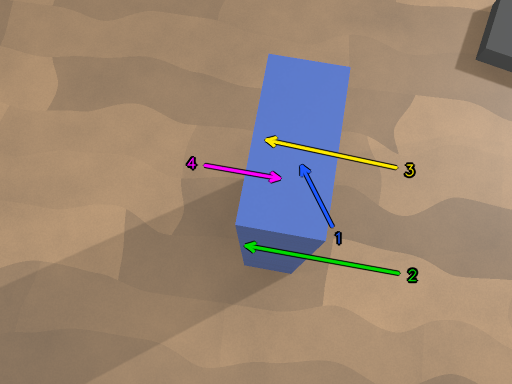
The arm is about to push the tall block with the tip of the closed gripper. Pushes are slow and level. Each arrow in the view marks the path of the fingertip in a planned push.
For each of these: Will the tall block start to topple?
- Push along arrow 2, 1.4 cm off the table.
No.
